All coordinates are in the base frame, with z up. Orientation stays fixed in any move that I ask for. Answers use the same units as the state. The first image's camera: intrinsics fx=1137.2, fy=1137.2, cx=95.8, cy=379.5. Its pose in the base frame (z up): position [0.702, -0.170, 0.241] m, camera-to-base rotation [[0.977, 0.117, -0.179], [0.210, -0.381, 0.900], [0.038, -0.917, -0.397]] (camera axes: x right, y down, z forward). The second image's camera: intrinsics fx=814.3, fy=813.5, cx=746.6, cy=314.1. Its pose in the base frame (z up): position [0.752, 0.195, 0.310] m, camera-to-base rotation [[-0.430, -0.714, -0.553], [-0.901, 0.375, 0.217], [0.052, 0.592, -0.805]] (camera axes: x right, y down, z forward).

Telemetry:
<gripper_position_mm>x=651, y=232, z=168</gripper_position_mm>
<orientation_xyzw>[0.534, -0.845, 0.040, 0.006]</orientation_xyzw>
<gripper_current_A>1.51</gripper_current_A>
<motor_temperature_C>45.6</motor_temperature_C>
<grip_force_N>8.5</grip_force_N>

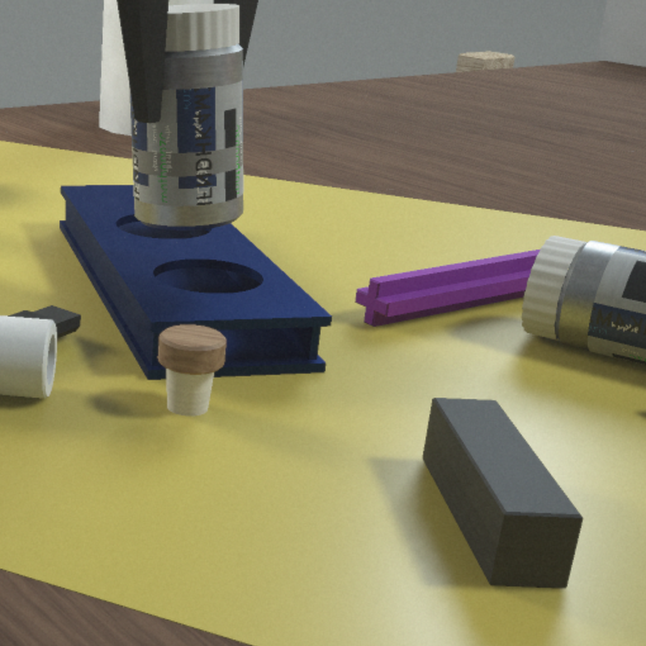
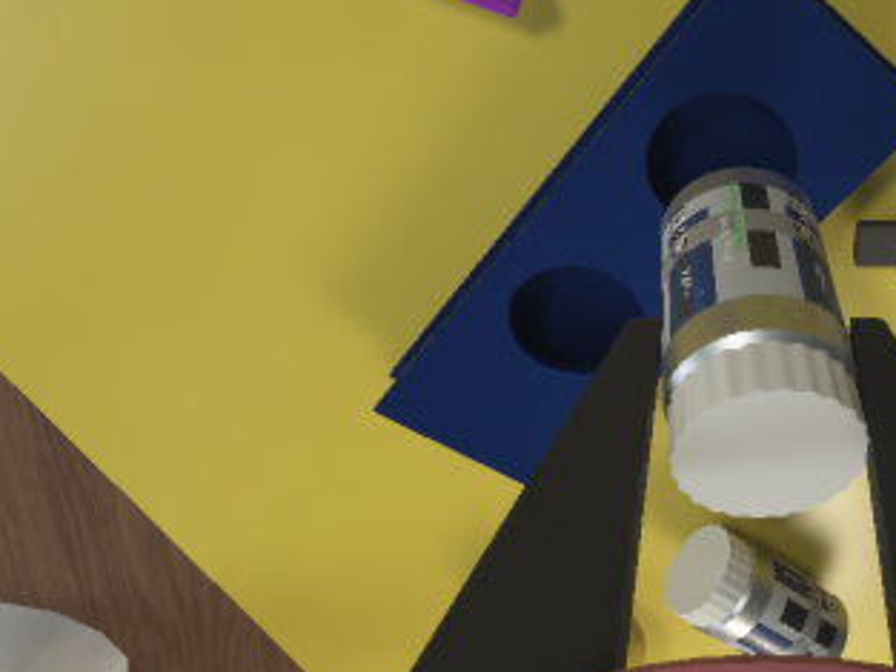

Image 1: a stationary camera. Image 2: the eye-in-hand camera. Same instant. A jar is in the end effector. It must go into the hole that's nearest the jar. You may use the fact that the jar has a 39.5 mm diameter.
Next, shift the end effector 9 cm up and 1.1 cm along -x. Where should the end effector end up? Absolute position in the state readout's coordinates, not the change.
x=640, y=232, z=258
